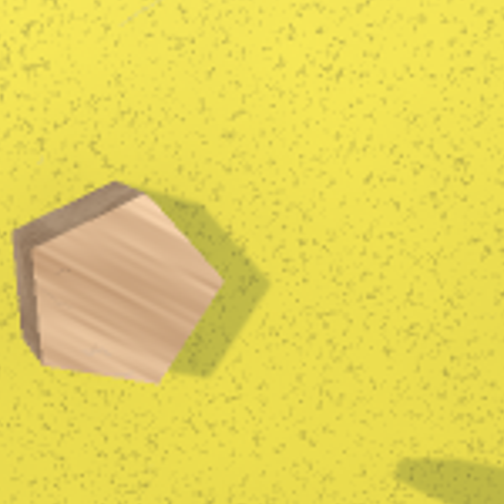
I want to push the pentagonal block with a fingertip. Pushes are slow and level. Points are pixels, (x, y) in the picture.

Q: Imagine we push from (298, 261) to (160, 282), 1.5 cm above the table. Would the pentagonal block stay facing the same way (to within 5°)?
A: Yes
